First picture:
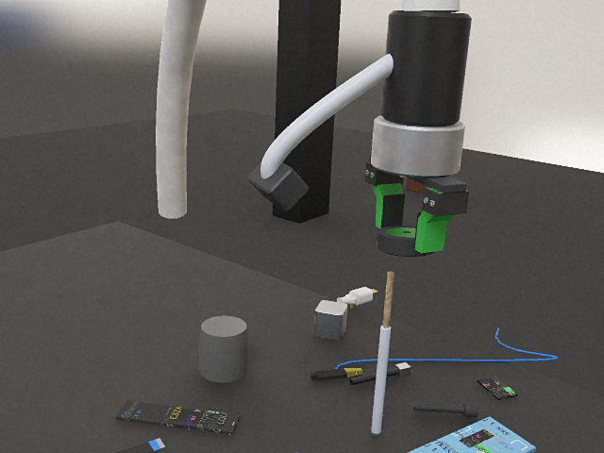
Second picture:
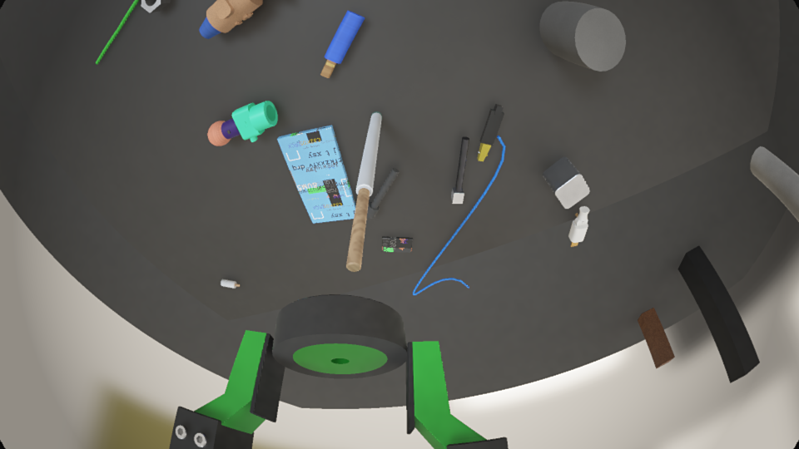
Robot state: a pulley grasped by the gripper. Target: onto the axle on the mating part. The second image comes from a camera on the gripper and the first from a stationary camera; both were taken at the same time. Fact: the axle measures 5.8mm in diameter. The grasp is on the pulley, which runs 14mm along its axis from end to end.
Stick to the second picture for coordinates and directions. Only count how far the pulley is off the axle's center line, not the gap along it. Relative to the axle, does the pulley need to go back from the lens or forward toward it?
Forward toward the lens, 10 mm.
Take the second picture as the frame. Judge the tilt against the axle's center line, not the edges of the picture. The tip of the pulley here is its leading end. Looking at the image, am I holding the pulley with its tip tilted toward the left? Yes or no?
Yes
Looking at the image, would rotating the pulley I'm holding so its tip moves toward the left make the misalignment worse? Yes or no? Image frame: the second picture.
Yes
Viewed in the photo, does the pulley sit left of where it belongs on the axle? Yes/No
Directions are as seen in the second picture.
Yes
